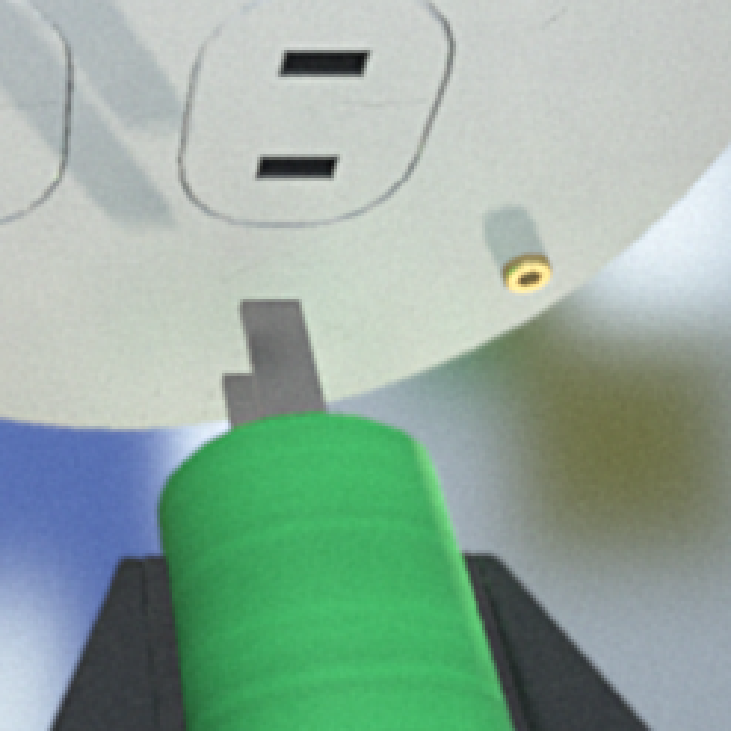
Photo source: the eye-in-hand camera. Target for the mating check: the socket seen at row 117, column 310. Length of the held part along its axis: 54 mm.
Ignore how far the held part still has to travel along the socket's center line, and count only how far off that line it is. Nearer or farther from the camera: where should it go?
nearer

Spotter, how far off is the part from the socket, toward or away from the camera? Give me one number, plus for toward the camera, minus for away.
-26.3 mm

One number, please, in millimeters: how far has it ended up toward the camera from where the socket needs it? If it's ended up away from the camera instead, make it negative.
-26.3 mm

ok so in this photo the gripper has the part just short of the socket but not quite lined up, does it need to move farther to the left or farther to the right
farther to the right
